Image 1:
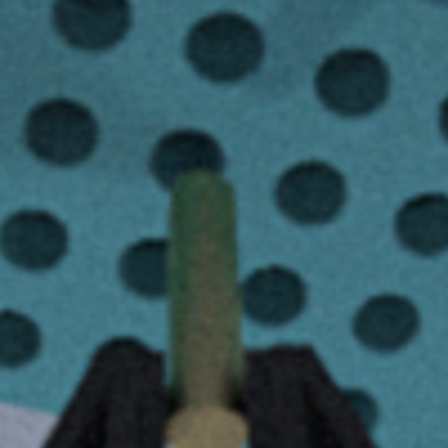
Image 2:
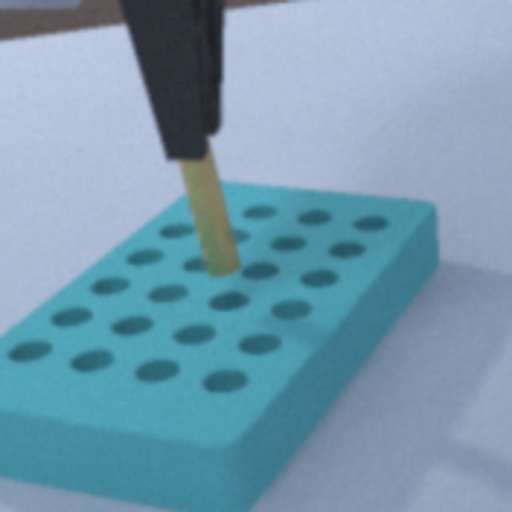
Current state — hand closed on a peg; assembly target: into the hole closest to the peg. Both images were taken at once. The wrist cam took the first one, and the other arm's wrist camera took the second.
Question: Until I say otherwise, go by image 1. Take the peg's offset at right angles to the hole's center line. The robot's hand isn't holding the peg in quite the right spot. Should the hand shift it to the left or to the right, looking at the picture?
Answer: It should shift it to the left.
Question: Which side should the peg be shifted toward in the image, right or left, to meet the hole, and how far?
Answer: Left, 1.5 mm
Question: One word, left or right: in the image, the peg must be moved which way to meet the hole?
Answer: left
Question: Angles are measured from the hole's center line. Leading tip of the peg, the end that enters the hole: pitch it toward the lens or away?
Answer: Away
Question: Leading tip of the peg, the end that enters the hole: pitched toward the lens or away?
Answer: Toward the lens
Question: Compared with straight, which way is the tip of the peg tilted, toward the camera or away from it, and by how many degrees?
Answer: Toward the camera, 7.8°
